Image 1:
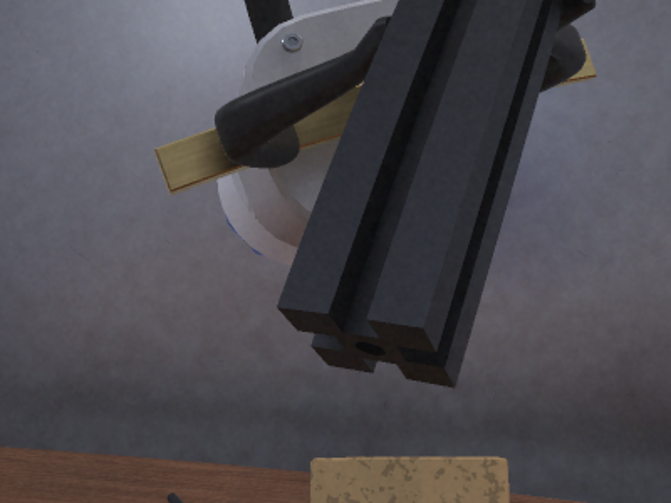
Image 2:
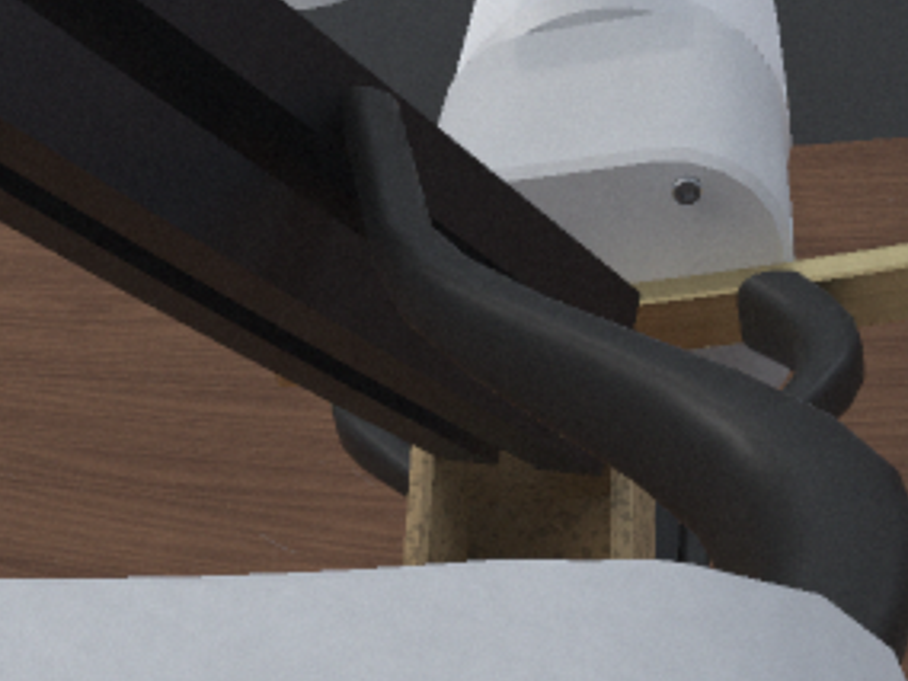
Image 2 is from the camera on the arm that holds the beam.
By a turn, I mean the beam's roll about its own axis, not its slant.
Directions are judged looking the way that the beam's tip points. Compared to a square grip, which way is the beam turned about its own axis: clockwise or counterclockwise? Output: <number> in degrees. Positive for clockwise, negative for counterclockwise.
+24

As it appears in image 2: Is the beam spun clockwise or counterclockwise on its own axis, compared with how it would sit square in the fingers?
Clockwise

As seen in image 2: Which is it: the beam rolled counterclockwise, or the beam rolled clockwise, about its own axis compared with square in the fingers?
Clockwise
